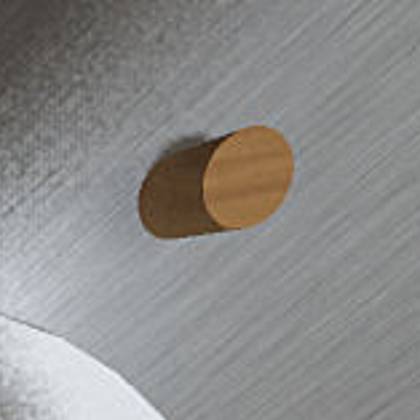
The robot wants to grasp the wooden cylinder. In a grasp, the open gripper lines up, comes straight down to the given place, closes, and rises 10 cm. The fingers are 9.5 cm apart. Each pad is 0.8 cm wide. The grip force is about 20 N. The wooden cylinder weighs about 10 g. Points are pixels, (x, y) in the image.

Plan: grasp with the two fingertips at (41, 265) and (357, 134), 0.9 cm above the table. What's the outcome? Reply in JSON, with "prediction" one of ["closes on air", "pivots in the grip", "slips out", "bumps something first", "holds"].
{"prediction": "holds"}
